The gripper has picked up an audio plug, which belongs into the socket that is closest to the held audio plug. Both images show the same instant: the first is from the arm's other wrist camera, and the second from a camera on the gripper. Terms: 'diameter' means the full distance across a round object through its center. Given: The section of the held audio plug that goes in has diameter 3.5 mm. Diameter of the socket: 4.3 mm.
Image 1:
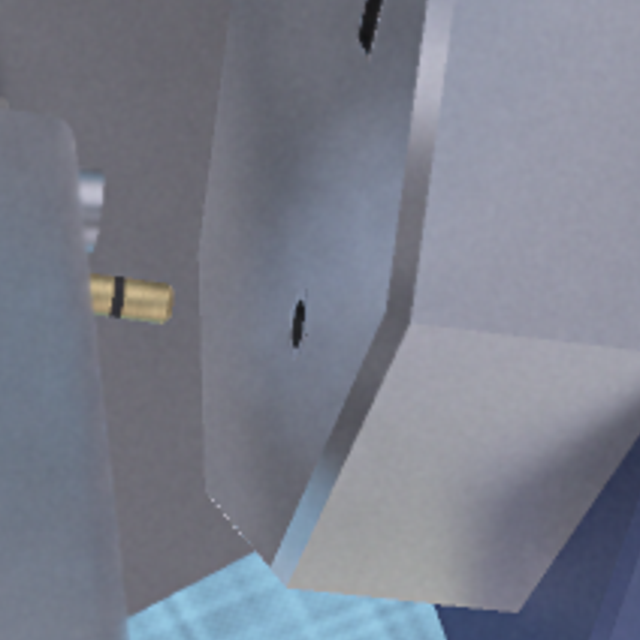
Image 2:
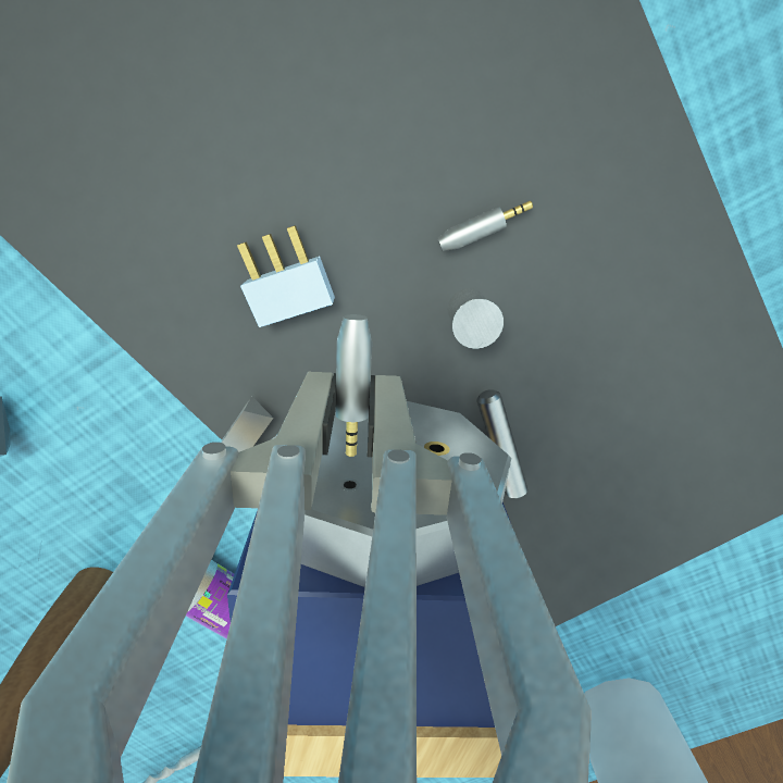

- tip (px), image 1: (171, 304)
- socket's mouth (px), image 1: (298, 323)
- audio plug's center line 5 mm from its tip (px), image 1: (113, 296)
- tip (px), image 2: (351, 454)
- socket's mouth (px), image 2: (349, 484)
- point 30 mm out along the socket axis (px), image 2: (352, 401)
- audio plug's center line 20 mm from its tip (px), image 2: (352, 396)
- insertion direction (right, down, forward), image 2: [-0.07, 0.90, 0.42]
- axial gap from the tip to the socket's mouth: 11 mm
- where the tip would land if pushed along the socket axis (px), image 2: (350, 483)
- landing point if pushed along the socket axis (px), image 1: (297, 319)
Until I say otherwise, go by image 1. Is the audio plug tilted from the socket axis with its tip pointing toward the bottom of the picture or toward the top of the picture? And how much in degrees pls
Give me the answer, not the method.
1° down
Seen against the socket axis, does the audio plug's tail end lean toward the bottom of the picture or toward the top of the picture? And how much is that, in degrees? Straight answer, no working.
1° up
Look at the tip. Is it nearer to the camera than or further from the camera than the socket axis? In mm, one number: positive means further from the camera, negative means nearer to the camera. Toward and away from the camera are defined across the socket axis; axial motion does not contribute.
1
